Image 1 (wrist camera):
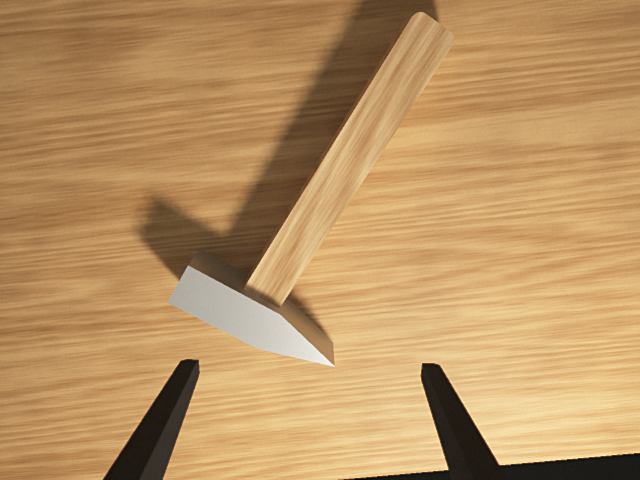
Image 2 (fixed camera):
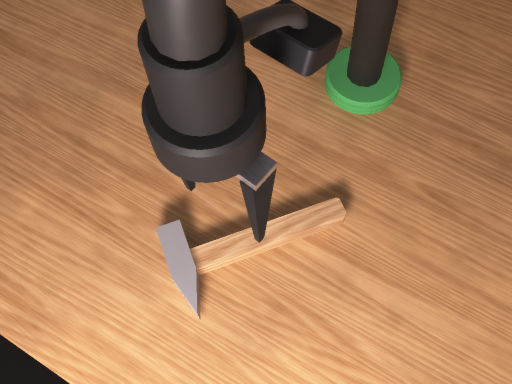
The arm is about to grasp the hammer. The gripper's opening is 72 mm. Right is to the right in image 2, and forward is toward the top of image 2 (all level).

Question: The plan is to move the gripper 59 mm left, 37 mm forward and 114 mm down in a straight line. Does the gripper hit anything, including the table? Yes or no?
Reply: Yes
